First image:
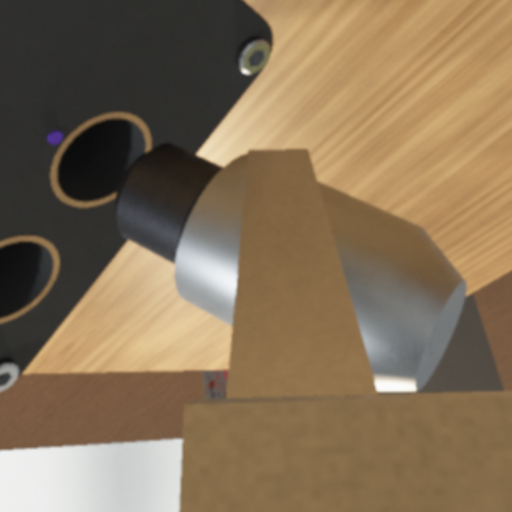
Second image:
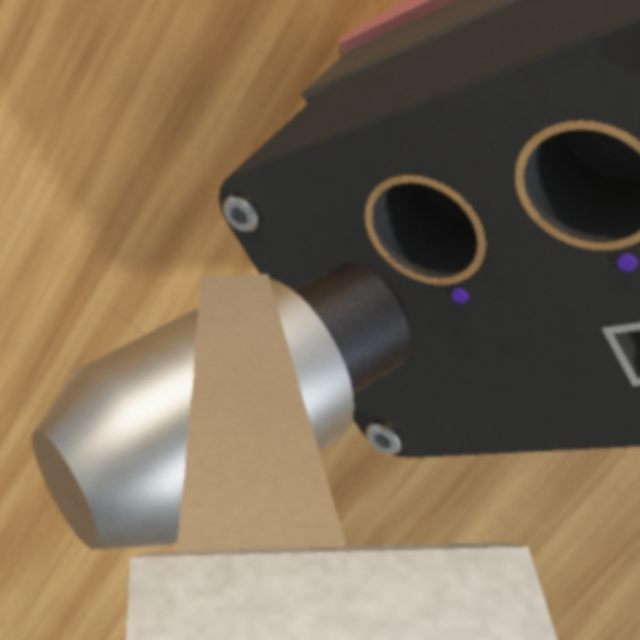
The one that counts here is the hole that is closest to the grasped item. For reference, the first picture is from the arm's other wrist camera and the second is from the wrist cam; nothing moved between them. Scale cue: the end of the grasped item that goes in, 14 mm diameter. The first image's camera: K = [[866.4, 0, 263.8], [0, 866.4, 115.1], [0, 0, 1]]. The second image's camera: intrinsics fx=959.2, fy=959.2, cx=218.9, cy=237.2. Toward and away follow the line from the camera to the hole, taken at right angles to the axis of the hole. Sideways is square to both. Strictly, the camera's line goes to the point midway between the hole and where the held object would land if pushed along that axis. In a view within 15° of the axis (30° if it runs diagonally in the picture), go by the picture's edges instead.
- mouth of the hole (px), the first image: (102, 160)
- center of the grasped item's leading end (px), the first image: (139, 185)
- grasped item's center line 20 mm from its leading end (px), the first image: (263, 247)
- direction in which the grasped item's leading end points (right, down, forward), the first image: [-0.83, -0.35, 0.43]
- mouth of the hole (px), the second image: (423, 231)
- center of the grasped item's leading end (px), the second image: (380, 308)
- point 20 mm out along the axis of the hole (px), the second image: (350, 325)
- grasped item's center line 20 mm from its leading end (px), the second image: (251, 382)
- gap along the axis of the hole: 11.8 mm
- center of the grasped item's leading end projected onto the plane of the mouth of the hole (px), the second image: (420, 255)
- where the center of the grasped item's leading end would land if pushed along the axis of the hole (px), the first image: (97, 140)

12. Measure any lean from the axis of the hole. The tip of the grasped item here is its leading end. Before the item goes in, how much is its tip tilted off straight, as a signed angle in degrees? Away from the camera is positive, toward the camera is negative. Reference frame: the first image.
-9°

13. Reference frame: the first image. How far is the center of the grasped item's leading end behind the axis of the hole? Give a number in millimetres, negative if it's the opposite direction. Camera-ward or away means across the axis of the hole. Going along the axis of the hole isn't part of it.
-3.8

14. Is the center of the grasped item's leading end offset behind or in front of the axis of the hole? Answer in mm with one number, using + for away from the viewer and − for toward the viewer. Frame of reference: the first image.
-3.8
